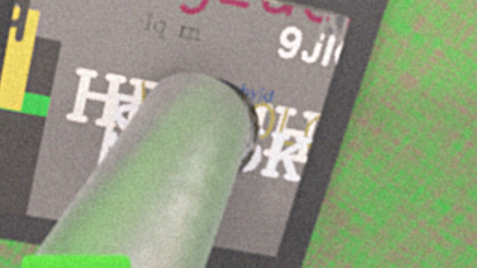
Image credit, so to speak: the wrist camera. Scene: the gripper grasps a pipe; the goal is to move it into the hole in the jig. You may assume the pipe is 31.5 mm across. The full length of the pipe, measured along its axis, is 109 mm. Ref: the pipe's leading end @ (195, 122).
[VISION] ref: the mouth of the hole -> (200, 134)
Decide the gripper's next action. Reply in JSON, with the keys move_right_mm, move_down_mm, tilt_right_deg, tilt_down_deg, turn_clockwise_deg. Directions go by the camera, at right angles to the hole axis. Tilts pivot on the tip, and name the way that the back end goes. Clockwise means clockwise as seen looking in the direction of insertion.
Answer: {"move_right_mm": 3.7, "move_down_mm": 6.8, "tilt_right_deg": 26, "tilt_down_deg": -10, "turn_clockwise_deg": 0}
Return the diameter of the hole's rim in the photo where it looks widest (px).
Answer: 121
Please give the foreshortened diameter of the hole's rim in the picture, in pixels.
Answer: 110
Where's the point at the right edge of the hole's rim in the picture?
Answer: (259, 133)
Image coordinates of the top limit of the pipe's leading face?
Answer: (195, 73)
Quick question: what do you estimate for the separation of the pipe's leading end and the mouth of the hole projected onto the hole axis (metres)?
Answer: 0.0079
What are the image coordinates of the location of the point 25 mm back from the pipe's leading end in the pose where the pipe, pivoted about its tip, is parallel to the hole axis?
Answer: (217, 155)
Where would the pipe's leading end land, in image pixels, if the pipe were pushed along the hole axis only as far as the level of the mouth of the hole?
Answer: (189, 113)
